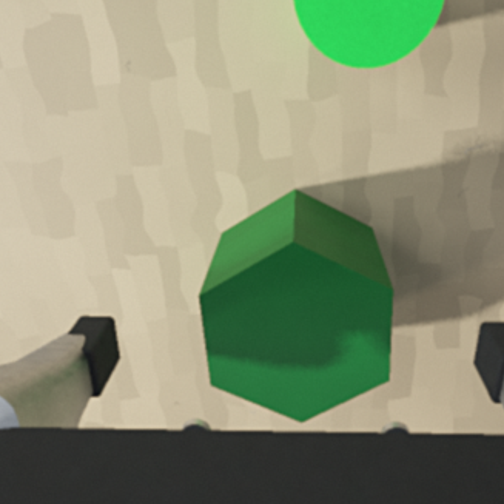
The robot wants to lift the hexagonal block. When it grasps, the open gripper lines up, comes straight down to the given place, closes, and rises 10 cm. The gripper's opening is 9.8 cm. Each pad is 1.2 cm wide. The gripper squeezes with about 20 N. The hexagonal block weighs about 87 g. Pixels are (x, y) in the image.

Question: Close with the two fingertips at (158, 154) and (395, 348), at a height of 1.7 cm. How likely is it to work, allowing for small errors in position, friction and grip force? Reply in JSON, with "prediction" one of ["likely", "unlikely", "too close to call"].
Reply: {"prediction": "likely"}
